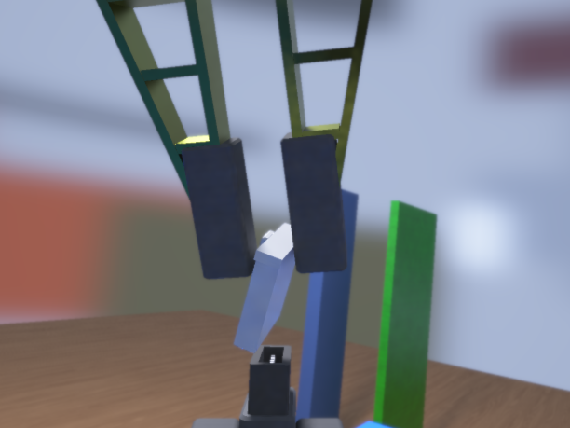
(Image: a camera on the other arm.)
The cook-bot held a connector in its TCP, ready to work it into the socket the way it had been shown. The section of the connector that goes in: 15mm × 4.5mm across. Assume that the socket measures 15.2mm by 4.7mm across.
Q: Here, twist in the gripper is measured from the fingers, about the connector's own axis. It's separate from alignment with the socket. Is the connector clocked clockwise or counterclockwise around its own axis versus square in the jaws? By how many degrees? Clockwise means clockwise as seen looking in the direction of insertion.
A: 10.3 degrees clockwise
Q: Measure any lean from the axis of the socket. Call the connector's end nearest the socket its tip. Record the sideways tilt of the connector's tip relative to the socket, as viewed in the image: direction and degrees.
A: Left, 11.9°
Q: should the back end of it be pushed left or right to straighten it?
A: left
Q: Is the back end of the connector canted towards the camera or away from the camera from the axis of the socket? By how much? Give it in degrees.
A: 25.6 degrees towards
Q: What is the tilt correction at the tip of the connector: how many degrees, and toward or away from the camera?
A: 25.6° toward the camera
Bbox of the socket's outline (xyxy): [258, 346, 284, 362]
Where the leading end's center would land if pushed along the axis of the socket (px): x=256, y=359
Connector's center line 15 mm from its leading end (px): x=275, y=266
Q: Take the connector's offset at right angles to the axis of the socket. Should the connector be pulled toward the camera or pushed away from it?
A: pushed
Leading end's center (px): x=257, y=330
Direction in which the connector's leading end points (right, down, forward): [-0.27, 0.92, 0.29]
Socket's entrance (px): x=272, y=354
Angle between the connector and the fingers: 21.9 degrees
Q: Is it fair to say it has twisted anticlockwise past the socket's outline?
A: No
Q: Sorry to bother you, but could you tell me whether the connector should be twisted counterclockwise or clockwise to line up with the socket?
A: Counterclockwise
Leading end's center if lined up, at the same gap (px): x=273, y=326
